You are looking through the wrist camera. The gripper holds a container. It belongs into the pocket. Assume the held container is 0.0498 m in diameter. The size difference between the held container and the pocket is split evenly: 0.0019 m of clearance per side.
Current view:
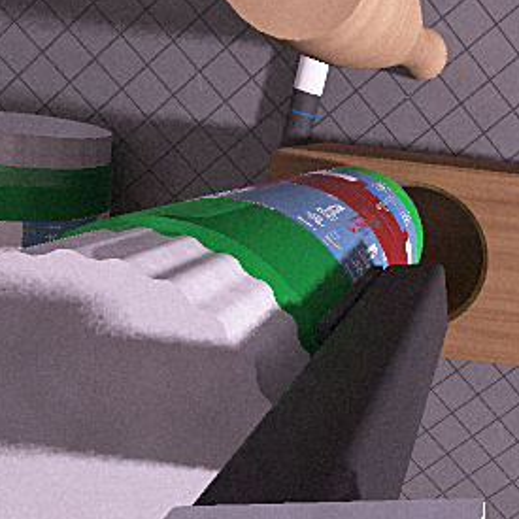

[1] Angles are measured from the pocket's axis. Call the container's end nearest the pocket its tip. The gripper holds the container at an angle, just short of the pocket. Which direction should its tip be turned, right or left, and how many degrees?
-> Right, 2 degrees
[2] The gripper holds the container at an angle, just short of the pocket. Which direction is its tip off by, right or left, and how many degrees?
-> Left, 2 degrees
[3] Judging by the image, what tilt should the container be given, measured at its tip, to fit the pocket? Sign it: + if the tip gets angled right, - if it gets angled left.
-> 2°
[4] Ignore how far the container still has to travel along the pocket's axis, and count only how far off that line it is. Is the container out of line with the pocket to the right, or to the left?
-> left
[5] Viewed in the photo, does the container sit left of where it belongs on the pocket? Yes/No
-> Yes
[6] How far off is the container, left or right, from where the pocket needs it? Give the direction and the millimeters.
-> 18.9 mm left
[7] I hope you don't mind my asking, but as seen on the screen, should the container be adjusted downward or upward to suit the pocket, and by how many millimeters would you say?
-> Downward, 9.8 mm
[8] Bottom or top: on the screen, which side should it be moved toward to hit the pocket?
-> bottom
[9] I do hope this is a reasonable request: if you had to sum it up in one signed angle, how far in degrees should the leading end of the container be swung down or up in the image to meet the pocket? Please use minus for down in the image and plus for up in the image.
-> +2°
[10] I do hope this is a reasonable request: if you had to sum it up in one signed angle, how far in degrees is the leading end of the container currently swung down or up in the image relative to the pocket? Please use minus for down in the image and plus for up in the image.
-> -2°
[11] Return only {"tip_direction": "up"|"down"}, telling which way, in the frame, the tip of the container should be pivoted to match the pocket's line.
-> {"tip_direction": "up"}
